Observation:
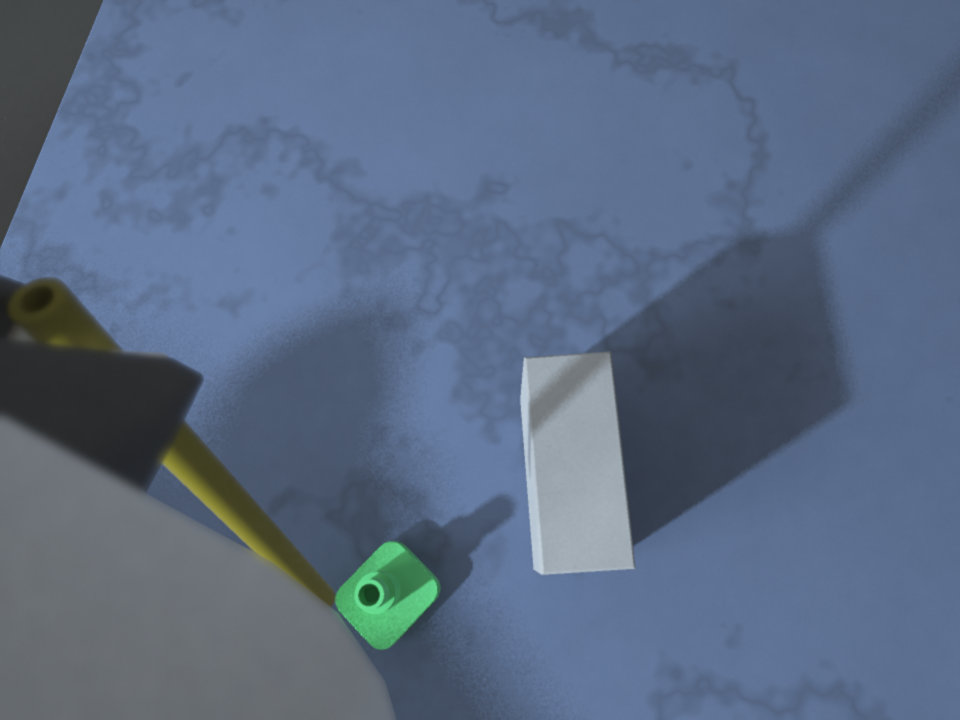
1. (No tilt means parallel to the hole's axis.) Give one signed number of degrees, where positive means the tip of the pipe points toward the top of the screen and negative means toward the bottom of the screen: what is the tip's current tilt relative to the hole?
-18
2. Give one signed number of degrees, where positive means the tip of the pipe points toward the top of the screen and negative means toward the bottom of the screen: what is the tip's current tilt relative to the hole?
-18
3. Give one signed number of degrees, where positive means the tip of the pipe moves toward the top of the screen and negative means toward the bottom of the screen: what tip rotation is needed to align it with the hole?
18
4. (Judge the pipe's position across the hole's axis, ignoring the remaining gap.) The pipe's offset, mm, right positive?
-4.8 mm
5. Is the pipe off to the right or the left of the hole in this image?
The left
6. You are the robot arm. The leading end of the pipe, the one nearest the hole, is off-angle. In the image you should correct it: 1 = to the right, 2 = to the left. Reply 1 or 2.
2
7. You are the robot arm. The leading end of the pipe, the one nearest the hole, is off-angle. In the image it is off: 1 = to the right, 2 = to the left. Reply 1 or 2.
1
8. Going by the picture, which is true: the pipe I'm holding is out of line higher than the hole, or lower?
higher
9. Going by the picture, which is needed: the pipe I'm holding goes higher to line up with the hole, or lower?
lower
